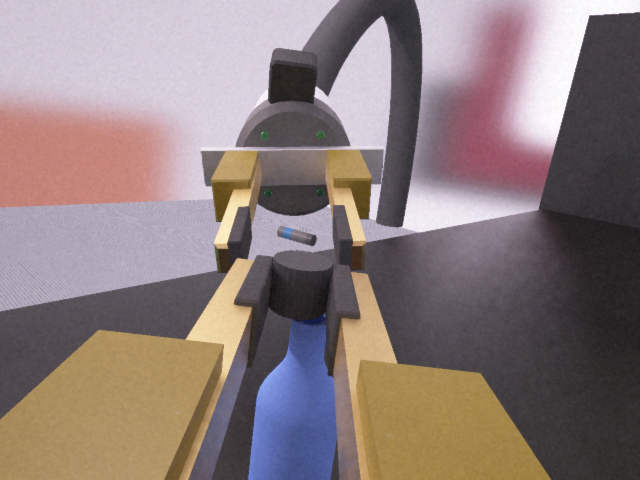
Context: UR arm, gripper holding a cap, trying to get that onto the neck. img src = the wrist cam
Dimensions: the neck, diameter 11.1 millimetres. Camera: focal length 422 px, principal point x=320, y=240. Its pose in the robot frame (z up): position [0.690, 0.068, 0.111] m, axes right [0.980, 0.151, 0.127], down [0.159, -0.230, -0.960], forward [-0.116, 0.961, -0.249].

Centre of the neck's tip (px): x=310, y=317
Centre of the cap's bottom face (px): x=297, y=306
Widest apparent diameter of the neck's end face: 37 px
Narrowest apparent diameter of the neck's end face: 16 px
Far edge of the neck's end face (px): x=311, y=309
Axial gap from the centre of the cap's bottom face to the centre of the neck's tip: 3.0 mm
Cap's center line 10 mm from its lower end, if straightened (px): x=301, y=274
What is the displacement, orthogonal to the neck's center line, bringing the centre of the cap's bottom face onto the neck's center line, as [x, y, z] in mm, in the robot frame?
[4.3, 0.7, 0.0]
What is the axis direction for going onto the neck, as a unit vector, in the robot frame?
[0.00, 0.00, -1.00]
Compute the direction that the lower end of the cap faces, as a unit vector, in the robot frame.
[-0.01, 0.03, -1.00]
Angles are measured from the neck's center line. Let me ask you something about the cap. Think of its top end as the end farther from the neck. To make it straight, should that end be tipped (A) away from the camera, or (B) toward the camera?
A
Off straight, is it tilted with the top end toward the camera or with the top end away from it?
Top toward
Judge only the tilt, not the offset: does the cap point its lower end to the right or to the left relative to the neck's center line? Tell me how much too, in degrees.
1° left
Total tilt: 2°
